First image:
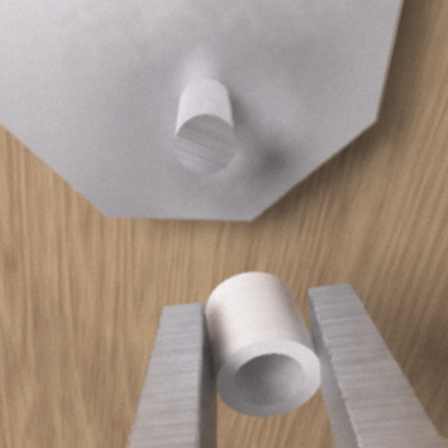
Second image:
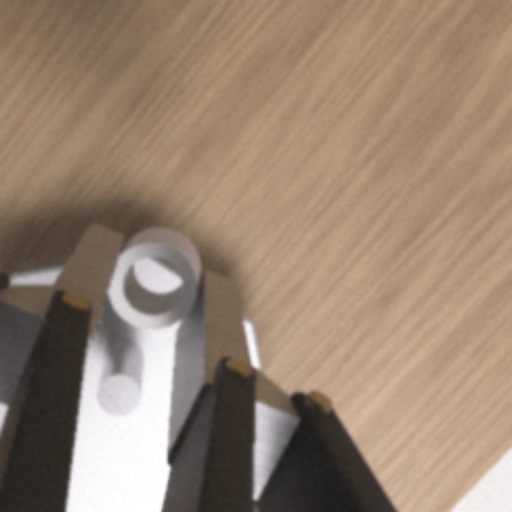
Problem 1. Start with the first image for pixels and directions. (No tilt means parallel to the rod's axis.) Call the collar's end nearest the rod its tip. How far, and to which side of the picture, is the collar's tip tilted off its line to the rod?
4.9° to the left
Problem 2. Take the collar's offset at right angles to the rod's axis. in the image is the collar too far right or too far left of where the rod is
too far right
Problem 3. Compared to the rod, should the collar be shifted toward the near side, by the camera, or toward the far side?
Toward the near side, 35 mm.
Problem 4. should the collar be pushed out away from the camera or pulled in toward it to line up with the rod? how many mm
pulled in toward the camera, 35 mm
